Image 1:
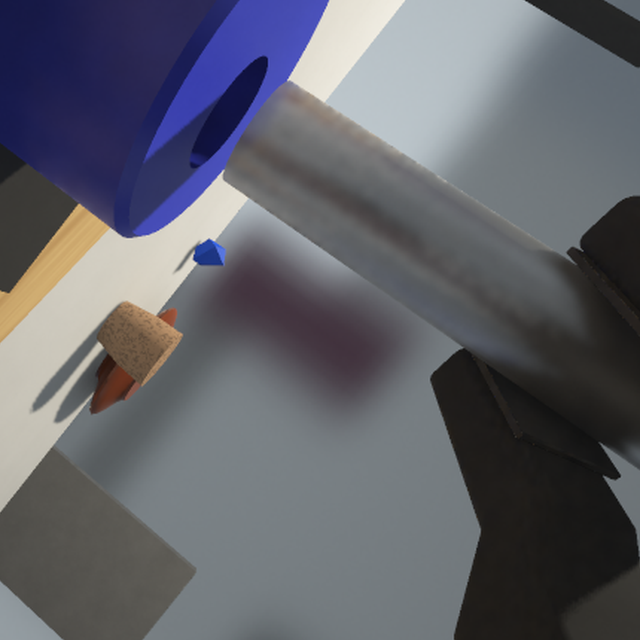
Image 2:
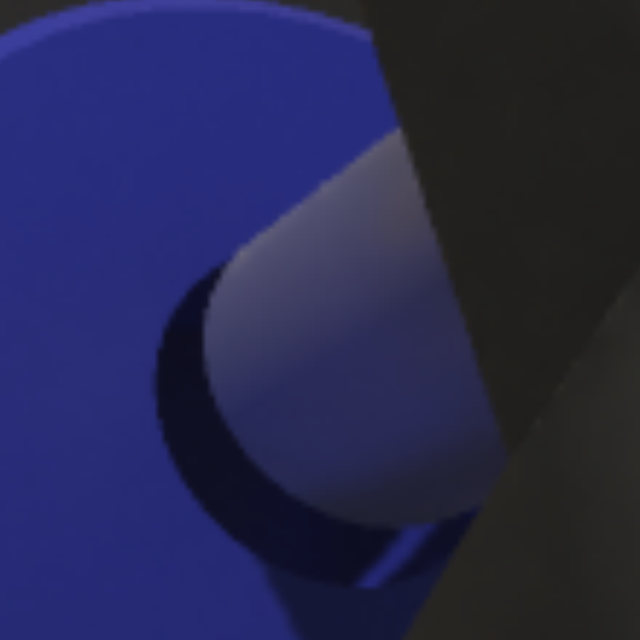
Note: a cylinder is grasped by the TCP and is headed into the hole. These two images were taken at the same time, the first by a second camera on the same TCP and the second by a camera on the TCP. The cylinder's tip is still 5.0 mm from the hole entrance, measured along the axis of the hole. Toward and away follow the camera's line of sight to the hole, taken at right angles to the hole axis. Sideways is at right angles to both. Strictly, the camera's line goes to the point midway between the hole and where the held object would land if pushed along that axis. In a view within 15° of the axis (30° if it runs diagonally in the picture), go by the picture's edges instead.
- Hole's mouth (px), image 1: (228, 114)
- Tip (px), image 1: (257, 132)
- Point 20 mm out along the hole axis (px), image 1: (335, 189)
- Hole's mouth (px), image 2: (325, 411)
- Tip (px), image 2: (362, 367)
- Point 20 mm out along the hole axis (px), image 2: (490, 323)
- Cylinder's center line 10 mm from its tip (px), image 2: (441, 321)
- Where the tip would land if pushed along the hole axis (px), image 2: (325, 388)
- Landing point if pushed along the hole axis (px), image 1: (231, 114)
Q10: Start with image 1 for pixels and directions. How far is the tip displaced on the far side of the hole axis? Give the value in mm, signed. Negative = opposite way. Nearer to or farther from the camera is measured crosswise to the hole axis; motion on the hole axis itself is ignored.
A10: 1
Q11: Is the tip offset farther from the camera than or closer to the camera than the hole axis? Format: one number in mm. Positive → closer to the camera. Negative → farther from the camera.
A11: -1
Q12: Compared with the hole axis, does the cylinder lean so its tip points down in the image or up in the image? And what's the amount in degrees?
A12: Down, 1°
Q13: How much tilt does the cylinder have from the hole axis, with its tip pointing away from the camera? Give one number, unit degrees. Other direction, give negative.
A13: 0
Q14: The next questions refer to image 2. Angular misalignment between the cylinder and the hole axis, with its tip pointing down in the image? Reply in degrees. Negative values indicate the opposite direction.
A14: 1
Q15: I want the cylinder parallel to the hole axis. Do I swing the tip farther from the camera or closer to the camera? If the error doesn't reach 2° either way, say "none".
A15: none
